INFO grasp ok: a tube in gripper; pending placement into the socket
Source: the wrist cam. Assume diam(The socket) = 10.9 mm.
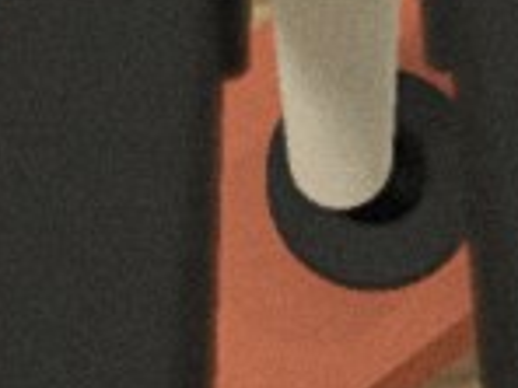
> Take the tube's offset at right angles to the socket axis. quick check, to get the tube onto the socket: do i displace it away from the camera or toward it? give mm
away from the camera, 1.3 mm

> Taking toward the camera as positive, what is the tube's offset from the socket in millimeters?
1.3 mm

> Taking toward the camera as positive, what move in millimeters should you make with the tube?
-1.3 mm

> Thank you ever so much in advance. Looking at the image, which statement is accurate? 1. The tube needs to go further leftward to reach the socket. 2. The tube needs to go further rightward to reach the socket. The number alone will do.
2

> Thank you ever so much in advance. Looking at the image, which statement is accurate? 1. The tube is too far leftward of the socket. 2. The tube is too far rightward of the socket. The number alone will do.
1

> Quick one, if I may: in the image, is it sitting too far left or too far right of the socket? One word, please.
left
